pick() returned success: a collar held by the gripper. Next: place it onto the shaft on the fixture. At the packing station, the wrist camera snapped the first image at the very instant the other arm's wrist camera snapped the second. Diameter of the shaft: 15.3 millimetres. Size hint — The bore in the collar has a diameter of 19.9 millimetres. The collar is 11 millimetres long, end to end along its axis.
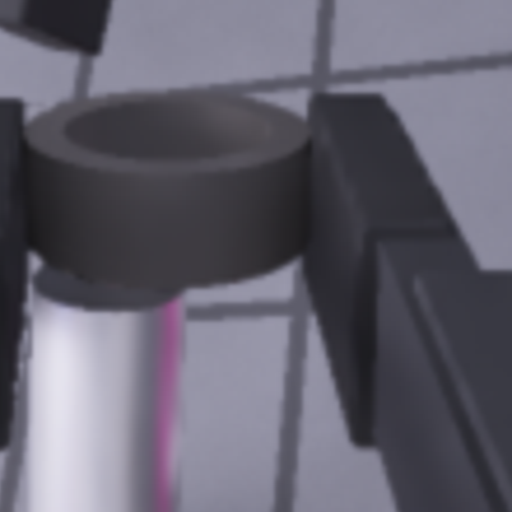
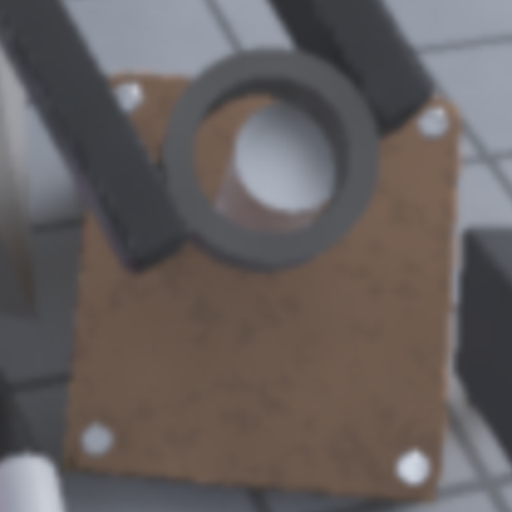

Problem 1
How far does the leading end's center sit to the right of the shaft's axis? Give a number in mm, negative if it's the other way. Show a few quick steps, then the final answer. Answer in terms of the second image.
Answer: Leading end at [260, 170], shaft at [291, 154]
Gap along the axis ≈ 4.5 mm
Pushed straight on, it lands at [257, 176]
Its miss has a component of 34.3 px to the left
Scale that way ≈ 7.33 px/mm
Offset = 34.3 / 7.33 = 4.7 mm
So: -4.7

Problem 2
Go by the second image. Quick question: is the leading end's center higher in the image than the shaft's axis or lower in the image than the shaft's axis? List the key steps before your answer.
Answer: Leading end at [260, 170], shaft at [291, 154]
Gap along the axis ≈ 4.5 mm
Pushed straight on, it lands at [257, 176]
Its miss has a component of 21.8 px toward the bottom of the picture
Scale that way ≈ 7.25 px/mm
Offset = 21.8 / 7.25 = 3.0 mm
So: Lower
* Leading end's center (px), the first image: [167, 238]
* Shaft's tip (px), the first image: [109, 280]
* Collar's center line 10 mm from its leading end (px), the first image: [167, 140]
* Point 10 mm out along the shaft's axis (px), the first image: [111, 184]
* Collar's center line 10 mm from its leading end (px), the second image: [270, 155]
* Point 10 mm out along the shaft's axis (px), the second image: [300, 138]
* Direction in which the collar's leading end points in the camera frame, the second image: [-0.02, 0.13, 0.99]
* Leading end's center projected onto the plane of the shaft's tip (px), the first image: [166, 280]
